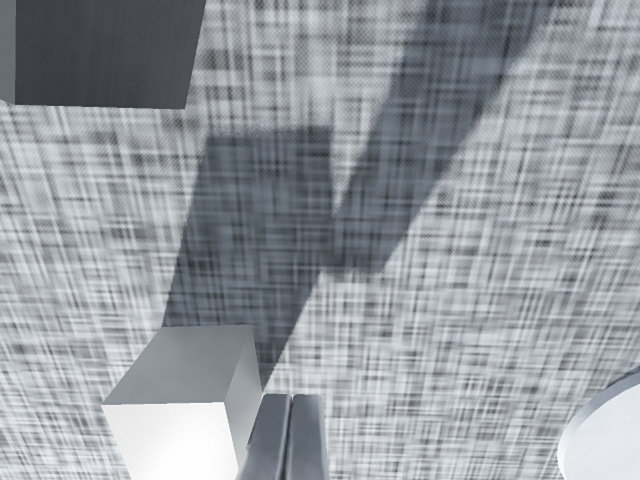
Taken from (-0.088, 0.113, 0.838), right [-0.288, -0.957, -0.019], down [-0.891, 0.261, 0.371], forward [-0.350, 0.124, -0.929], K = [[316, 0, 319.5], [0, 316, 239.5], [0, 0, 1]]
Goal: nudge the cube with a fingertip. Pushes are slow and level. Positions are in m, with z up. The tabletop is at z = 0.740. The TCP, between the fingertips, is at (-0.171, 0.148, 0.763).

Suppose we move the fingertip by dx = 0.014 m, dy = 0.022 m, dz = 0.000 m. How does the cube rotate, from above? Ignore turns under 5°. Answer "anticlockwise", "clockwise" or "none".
anticlockwise
